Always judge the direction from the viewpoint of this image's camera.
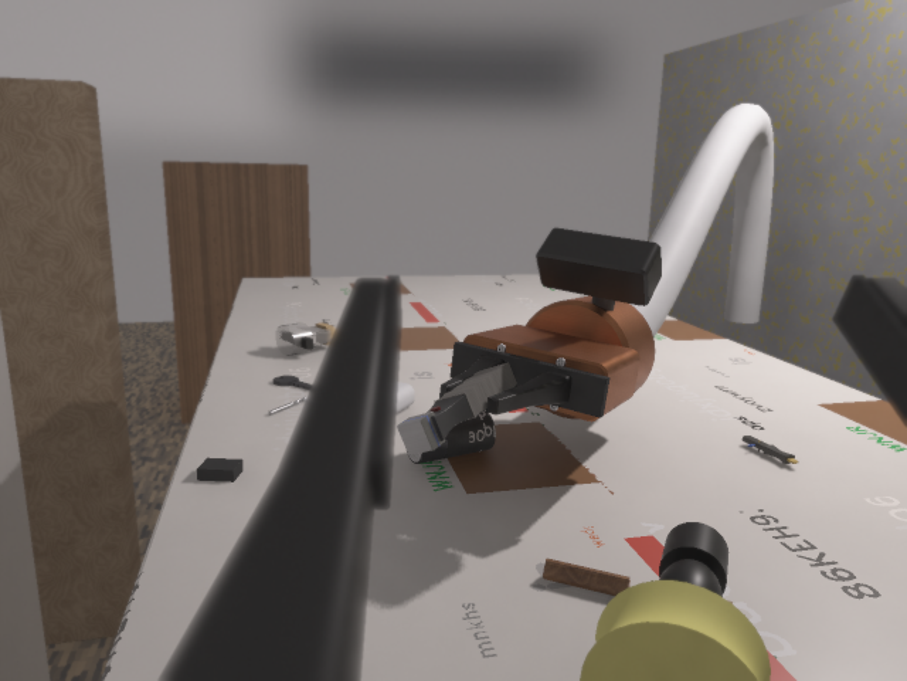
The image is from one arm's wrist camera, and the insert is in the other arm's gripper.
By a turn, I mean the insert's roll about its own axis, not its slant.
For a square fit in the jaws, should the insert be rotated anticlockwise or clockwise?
clockwise

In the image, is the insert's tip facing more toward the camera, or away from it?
toward

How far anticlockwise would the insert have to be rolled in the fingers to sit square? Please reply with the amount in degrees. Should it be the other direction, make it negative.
-28
